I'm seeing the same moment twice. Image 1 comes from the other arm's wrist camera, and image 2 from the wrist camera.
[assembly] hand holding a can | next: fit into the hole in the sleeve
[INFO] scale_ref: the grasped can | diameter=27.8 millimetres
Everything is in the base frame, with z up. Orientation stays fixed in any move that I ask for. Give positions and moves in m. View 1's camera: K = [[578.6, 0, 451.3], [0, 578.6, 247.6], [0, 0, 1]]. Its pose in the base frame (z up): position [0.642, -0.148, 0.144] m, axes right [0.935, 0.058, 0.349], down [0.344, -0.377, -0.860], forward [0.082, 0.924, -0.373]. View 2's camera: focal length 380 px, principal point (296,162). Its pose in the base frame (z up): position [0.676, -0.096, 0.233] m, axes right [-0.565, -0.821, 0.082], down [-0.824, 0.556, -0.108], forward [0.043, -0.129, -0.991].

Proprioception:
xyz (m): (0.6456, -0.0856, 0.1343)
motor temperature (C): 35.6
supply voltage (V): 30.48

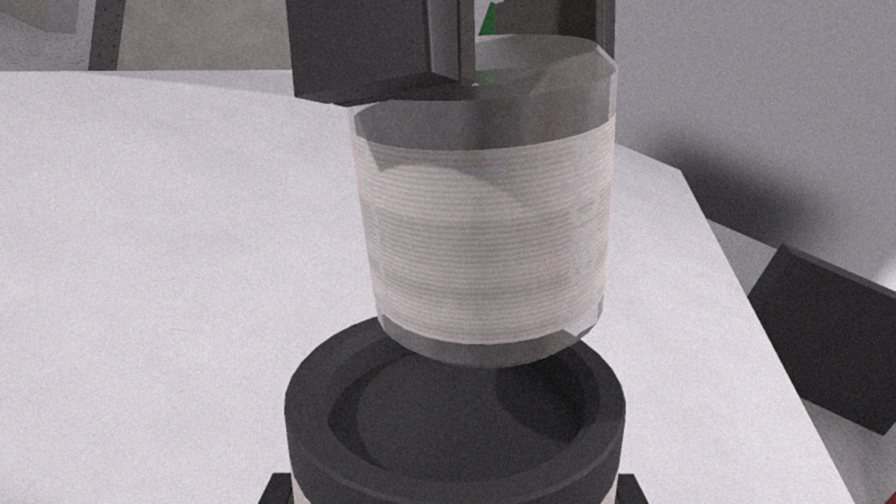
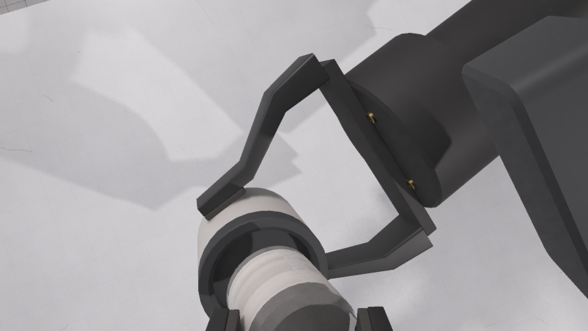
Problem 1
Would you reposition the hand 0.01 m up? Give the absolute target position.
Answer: (0.6456, -0.0856, 0.1443)
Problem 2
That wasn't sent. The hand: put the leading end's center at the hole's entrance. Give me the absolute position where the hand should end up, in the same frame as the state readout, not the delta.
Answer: (0.6456, -0.0842, 0.1219)
